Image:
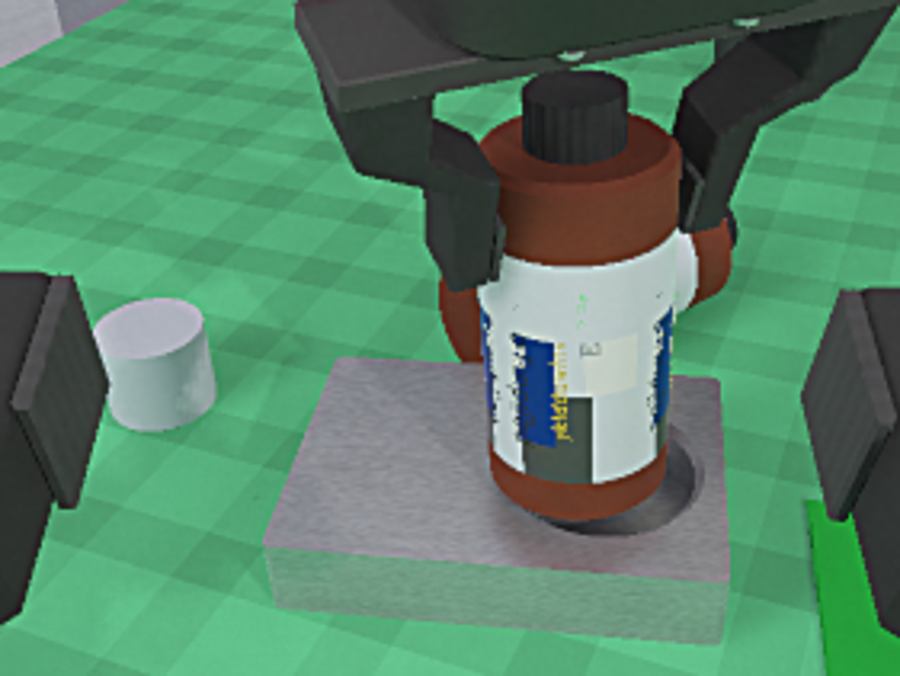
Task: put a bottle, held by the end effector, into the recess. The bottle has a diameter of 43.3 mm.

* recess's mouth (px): [602, 466]
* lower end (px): [577, 466]
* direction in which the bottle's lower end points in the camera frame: [0.06, 0.84, 0.55]
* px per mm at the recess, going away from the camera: 2.6
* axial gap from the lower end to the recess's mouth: 2 mm
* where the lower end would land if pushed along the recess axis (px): [577, 473]
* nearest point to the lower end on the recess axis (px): [602, 459]
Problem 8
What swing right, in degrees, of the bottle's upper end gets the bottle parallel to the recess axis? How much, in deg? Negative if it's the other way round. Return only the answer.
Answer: 1
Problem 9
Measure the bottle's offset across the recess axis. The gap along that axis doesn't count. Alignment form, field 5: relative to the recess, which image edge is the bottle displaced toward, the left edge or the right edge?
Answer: Left edge
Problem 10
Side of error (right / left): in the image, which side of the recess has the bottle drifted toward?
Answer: Left
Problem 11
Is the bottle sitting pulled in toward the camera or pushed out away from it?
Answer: Pulled in toward the camera, 3 mm.
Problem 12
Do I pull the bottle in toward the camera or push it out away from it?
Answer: Push it out away from the camera, 3 mm.
